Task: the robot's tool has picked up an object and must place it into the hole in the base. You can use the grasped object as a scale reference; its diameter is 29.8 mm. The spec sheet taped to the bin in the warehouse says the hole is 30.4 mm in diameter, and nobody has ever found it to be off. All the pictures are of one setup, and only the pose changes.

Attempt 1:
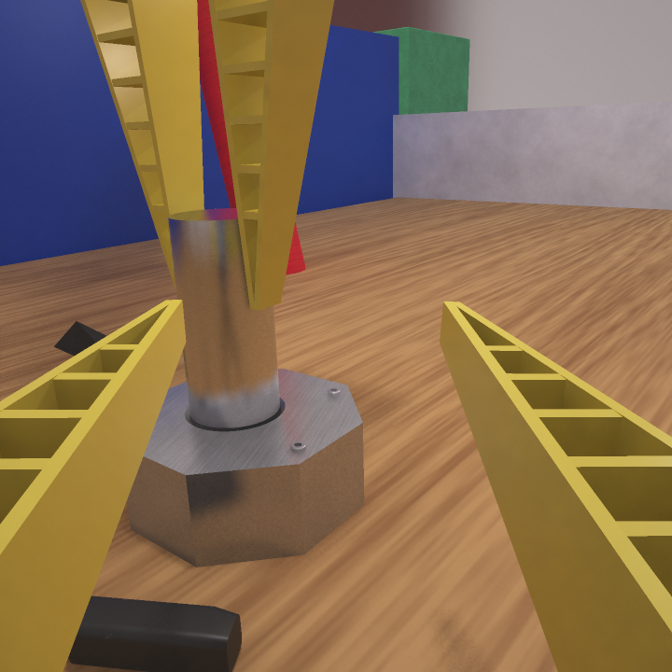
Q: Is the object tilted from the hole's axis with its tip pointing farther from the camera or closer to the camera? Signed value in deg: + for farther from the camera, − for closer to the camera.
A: 0

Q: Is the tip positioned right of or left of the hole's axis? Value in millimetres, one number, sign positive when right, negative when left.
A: 0.0

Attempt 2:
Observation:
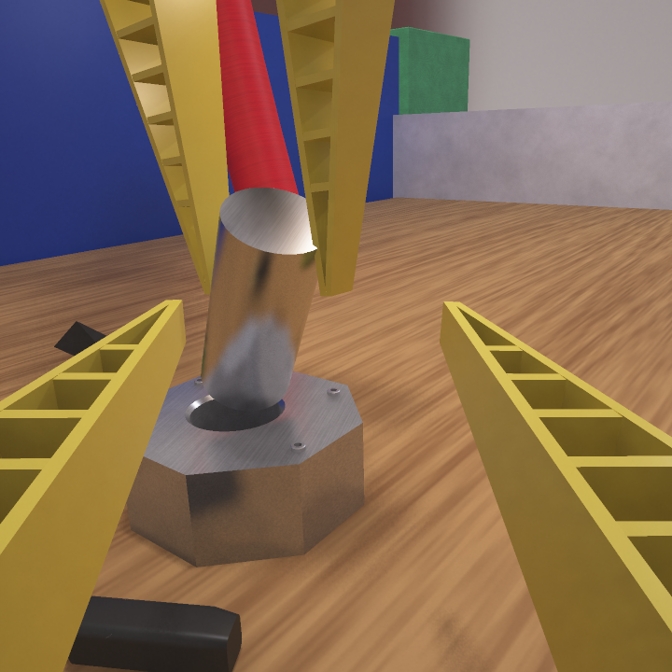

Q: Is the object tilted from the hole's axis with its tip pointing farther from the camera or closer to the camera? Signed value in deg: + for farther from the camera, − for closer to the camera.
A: +29

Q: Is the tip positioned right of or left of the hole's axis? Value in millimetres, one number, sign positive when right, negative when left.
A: +4.3

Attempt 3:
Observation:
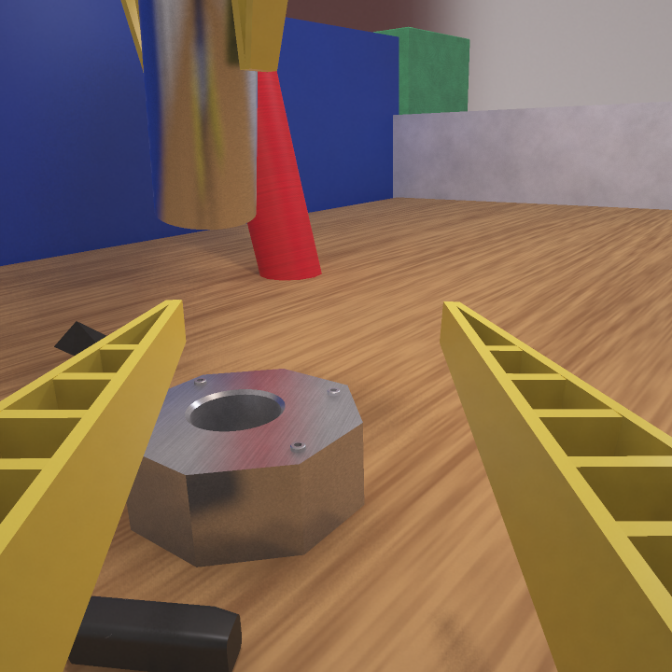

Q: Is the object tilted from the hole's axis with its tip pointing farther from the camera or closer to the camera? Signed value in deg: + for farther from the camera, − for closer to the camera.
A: +14

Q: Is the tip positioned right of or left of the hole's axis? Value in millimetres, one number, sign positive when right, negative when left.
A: -3.6

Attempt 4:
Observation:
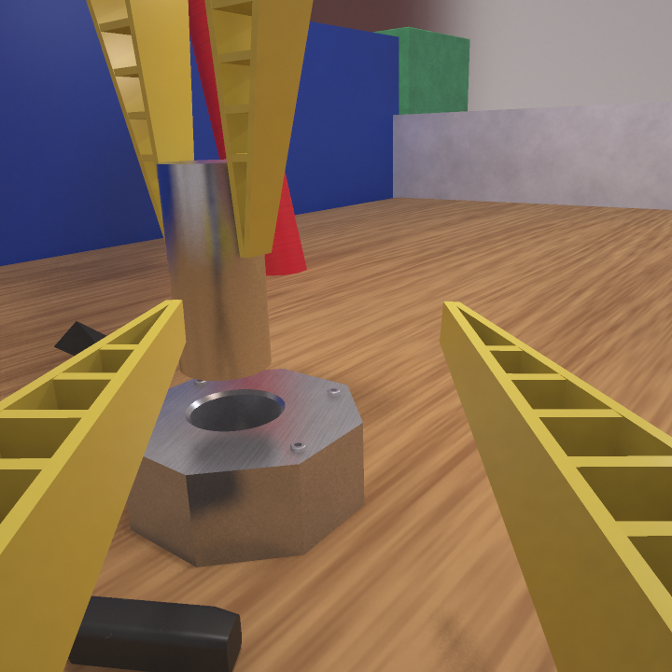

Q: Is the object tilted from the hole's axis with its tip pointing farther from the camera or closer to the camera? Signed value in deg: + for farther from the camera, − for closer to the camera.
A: 0

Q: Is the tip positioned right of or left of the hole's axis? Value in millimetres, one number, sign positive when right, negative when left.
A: -1.7

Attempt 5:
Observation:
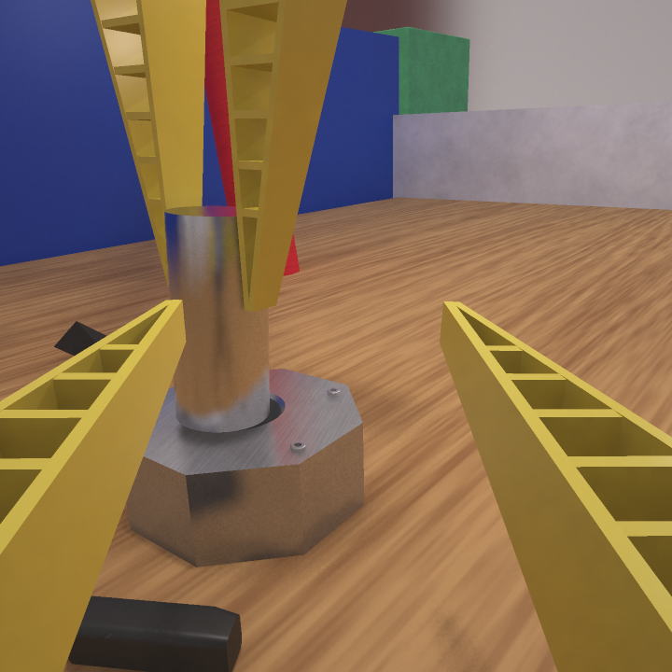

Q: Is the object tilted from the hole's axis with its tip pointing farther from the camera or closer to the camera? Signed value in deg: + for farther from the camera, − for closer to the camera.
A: 0

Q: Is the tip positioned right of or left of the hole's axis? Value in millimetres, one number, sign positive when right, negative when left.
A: -4.0

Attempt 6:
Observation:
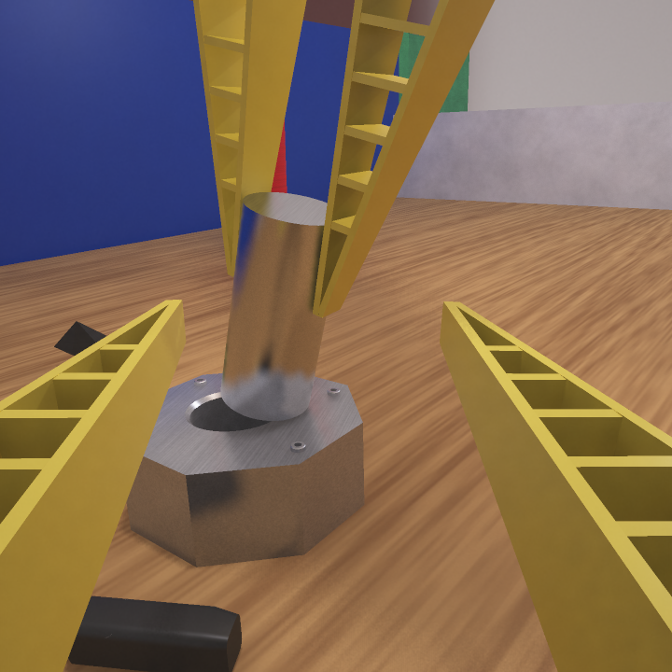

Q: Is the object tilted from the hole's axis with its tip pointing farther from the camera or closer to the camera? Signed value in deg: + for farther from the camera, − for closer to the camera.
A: +11

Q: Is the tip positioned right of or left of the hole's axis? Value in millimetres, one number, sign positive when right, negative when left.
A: +10.3
